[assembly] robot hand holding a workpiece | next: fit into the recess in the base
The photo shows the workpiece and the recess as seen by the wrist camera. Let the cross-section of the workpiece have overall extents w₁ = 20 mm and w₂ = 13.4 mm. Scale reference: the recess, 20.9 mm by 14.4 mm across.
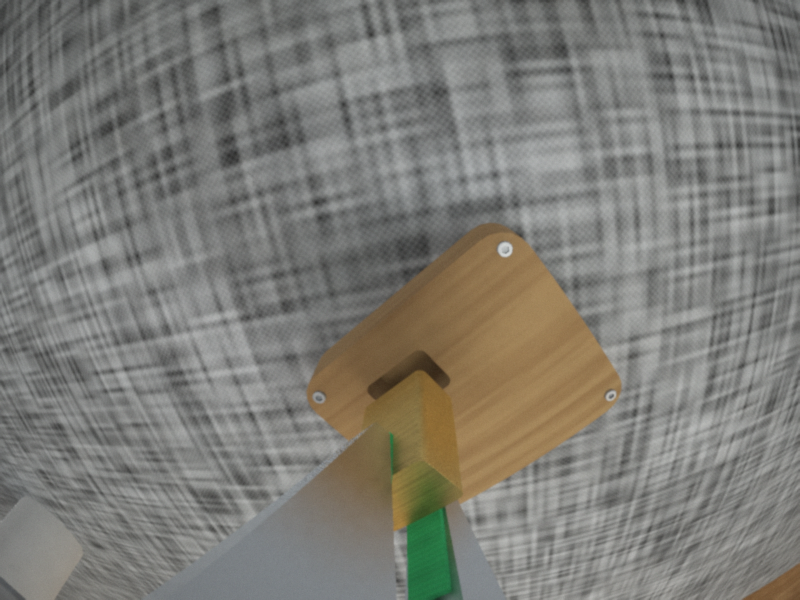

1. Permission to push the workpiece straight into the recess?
Yes. It's lined up and straight, so push it straight in.
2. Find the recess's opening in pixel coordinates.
[408, 385]
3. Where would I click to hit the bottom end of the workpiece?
[407, 406]
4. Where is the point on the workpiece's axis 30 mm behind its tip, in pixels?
[404, 493]
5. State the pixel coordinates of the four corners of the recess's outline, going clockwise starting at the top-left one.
[363, 389], [420, 346], [453, 381], [397, 420]
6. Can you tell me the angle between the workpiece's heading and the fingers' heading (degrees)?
3 degrees
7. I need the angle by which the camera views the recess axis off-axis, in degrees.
32 degrees
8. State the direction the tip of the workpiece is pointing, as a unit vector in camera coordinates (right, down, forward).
[0.04, -0.34, 0.94]
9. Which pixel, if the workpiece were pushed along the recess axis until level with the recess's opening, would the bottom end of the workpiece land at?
[408, 385]
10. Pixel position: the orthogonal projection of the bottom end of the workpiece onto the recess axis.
[407, 406]
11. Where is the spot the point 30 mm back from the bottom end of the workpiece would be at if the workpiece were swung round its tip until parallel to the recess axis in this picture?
[403, 493]
